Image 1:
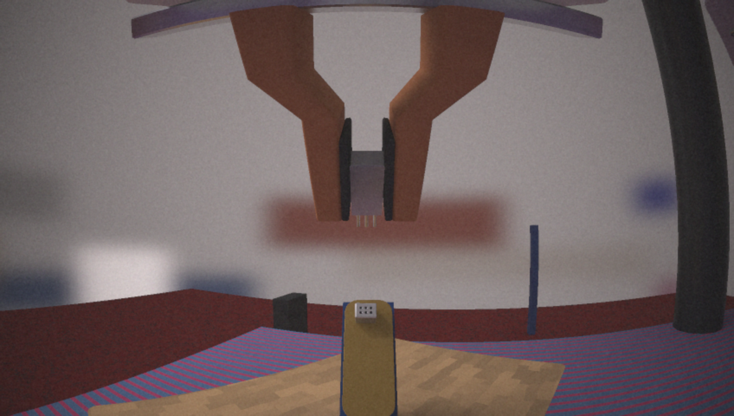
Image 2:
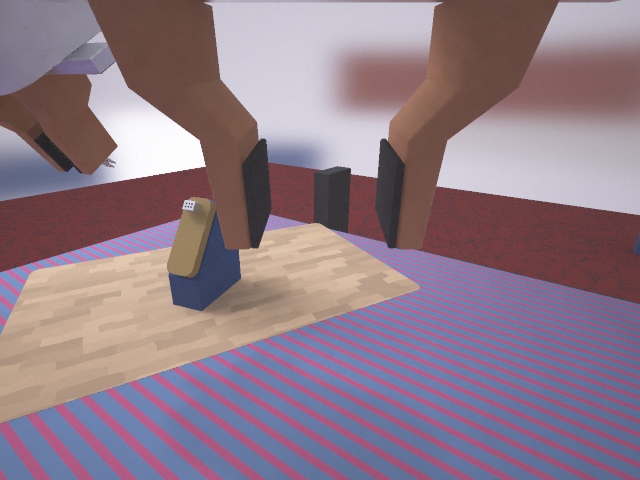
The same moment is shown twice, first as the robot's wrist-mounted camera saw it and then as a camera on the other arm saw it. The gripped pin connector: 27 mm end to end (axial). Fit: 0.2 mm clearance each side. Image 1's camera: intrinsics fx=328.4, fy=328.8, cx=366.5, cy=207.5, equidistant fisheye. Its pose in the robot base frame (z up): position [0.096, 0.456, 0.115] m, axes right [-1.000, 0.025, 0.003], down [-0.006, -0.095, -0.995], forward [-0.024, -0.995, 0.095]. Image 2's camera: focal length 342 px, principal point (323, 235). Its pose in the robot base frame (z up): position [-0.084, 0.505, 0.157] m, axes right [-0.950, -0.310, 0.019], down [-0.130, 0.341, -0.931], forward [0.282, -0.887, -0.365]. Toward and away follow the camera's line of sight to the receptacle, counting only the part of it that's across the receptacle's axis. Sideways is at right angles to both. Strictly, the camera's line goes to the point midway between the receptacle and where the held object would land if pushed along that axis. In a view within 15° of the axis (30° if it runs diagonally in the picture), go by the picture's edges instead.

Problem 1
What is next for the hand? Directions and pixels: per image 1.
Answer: It's lined up and straight, so slide it straight in.
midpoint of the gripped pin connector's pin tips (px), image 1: (366, 222)
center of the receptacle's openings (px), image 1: (365, 310)
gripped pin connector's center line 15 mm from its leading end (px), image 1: (366, 189)
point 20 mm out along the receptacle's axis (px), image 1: (366, 293)
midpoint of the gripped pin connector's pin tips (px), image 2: (111, 164)
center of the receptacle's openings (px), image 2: (188, 205)
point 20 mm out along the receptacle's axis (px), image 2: (171, 196)
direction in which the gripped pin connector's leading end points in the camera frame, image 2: [0.26, 0.25, 0.93]
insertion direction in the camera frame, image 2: [0.26, 0.25, 0.93]
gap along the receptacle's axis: 71.4 mm
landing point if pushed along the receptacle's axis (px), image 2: (188, 205)
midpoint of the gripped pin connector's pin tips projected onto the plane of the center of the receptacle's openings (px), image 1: (365, 310)
